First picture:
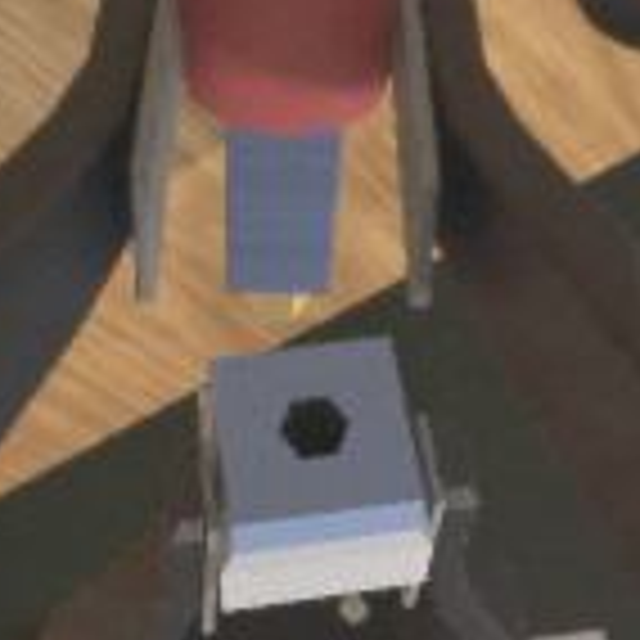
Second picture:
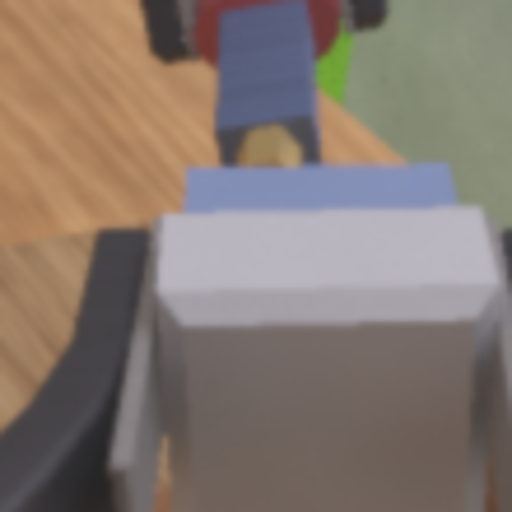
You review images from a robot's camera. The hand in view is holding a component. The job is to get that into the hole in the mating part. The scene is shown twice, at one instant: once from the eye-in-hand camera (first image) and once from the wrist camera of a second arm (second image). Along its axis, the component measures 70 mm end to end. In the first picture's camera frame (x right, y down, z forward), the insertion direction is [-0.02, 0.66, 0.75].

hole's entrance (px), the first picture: (314, 427)
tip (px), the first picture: (276, 299)
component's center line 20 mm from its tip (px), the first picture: (280, 198)
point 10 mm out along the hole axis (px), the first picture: (316, 388)
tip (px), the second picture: (269, 185)
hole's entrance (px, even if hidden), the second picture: (318, 271)
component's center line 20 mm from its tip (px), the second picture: (268, 101)
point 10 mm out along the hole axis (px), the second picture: (314, 216)
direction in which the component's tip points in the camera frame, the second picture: [0.04, 0.54, -0.84]
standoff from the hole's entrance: 23.8 mm
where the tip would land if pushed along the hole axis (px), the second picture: (272, 310)
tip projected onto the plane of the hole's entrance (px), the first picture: (274, 399)
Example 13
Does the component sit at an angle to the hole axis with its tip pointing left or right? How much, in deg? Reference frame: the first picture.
0°
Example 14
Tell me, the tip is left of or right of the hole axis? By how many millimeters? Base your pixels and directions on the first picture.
5.0 mm left
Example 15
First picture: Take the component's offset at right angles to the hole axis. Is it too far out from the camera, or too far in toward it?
Too far out from the camera, 3.3 mm.
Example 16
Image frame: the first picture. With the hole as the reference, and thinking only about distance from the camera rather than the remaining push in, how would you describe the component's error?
Further from the camera than the target
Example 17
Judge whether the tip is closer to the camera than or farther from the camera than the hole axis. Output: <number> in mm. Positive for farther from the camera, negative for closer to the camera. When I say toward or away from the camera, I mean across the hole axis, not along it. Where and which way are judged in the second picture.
+4.1
